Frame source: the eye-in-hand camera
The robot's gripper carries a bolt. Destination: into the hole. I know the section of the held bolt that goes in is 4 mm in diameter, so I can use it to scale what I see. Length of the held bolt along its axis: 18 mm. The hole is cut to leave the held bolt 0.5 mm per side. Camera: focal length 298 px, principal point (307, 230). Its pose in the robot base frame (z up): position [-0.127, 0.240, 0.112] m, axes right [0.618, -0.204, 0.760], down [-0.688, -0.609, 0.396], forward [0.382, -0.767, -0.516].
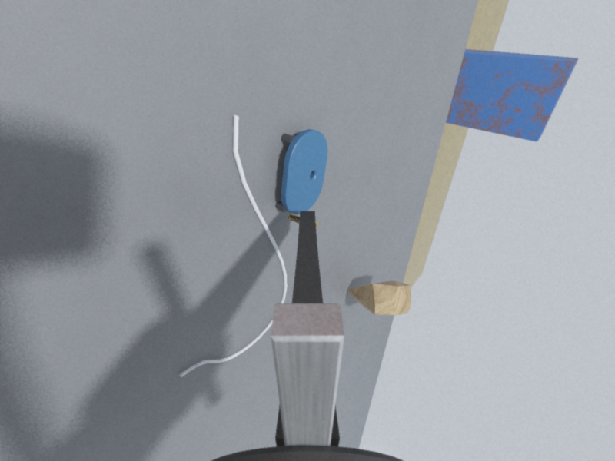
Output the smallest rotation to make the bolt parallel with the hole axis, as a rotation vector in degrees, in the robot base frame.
[-3, -9, 0]
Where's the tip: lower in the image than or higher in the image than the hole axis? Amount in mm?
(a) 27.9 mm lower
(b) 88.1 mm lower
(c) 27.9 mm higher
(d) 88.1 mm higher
a
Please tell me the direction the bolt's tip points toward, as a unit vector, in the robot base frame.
[-0.15, 0.05, -0.99]
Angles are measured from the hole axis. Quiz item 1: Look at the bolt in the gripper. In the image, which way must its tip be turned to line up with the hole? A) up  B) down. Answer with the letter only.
A
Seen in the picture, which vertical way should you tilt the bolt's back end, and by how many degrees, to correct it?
Down, 5.6°
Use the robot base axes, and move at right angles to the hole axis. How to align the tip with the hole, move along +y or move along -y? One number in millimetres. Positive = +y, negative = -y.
+10.5
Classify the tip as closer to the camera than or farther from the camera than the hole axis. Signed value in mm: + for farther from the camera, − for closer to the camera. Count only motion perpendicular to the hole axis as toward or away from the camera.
-5.5
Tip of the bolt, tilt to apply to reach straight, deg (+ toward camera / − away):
-7.0°
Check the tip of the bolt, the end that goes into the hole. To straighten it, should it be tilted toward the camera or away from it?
Away from it
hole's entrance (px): (313, 175)
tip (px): (290, 216)
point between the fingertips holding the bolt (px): (307, 221)
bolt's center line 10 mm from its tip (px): (304, 221)
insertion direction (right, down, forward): [-0.76, -0.40, 0.52]
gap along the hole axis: 0.4 mm
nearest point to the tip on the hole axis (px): (313, 175)
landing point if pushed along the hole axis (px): (289, 216)
